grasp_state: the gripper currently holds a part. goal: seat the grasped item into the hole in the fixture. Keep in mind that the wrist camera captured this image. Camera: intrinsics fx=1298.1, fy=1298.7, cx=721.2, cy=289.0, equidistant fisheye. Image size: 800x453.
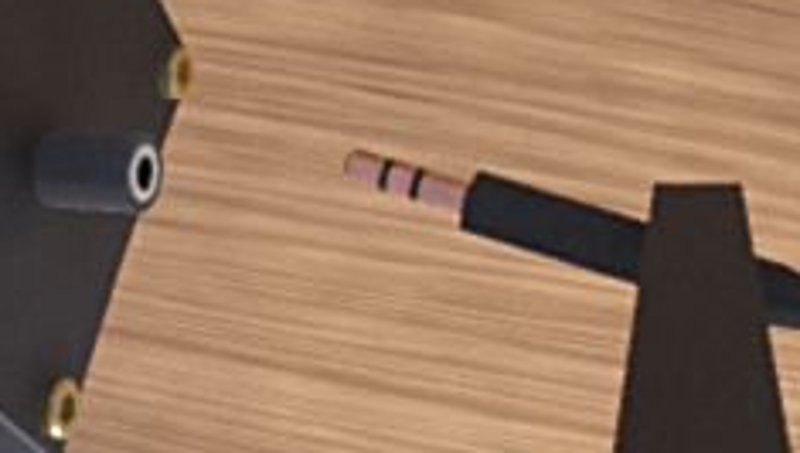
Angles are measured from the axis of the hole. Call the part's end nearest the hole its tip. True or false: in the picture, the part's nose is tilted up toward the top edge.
True
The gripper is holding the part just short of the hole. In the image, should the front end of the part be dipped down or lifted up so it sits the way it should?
down
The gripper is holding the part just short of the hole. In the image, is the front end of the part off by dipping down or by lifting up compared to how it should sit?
up
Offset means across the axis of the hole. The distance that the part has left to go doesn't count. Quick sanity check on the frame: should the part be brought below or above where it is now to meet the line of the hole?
Below
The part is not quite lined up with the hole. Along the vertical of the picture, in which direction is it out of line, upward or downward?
Upward
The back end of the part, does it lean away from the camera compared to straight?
Yes
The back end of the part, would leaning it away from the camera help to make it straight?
No
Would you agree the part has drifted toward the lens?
No
